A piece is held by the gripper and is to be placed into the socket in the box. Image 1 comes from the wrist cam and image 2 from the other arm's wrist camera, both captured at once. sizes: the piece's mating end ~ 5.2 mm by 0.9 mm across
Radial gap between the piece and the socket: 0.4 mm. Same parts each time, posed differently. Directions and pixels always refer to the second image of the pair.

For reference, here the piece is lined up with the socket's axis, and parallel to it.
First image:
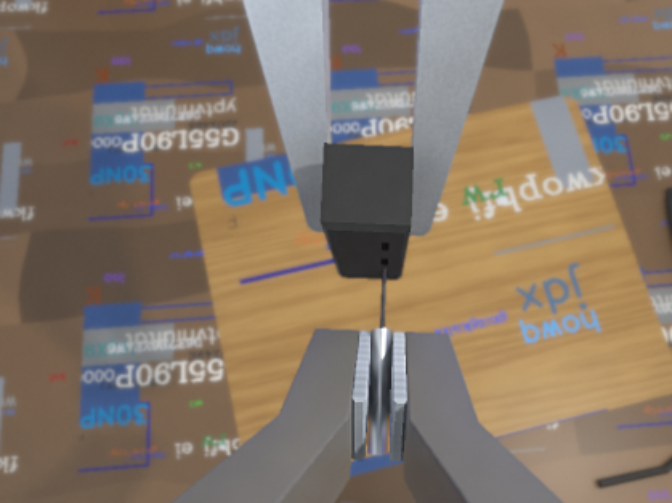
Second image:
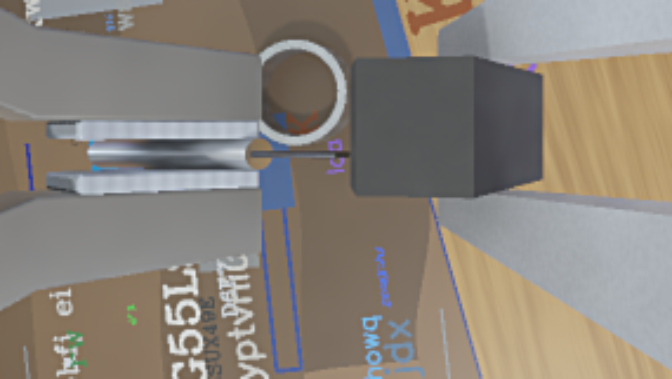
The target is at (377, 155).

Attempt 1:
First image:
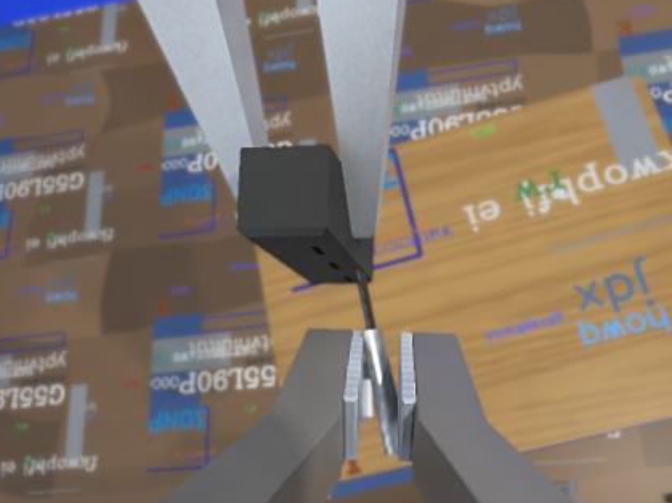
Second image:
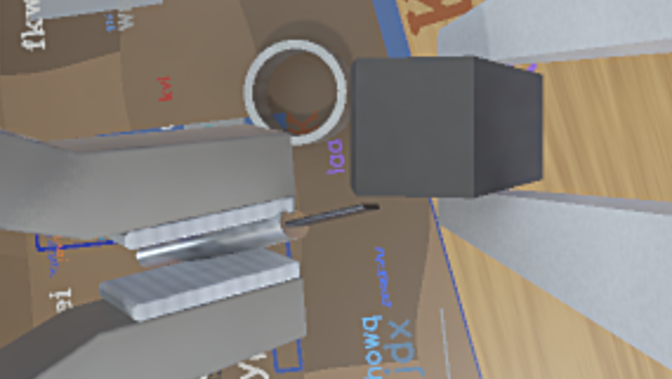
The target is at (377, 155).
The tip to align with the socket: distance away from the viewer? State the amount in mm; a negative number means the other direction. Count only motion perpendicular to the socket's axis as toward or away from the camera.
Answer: -6

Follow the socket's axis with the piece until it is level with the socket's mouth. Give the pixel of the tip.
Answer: (391, 207)
